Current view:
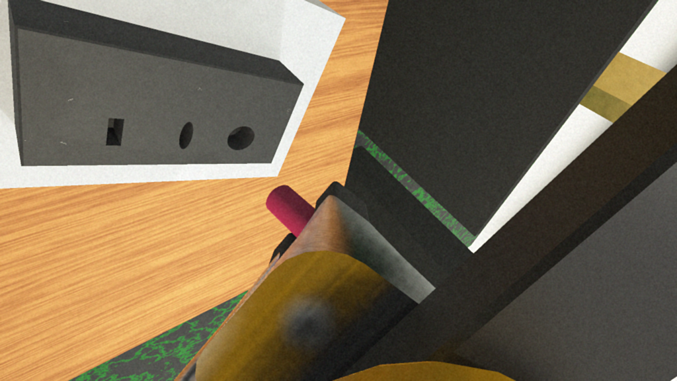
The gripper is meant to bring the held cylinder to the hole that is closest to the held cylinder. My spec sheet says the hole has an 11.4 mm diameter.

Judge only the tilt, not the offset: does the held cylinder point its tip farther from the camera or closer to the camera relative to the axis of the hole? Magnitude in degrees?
4° farther

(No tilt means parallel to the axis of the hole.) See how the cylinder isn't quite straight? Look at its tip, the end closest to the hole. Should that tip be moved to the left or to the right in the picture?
Right

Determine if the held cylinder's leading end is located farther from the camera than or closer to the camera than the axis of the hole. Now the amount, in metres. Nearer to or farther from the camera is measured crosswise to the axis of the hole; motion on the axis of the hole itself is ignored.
0.0035 m closer

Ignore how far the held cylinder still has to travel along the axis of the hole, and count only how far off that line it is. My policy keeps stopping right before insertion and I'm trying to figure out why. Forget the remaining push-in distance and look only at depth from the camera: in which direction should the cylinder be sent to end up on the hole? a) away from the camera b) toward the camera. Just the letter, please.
a
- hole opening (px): [241, 138]
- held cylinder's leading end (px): [278, 197]
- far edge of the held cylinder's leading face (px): [283, 204]
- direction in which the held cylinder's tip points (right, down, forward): [-0.67, -0.51, 0.54]
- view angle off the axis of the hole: 43°
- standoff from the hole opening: 0.0364 m
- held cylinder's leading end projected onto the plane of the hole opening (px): [233, 135]
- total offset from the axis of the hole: 0.0039 m
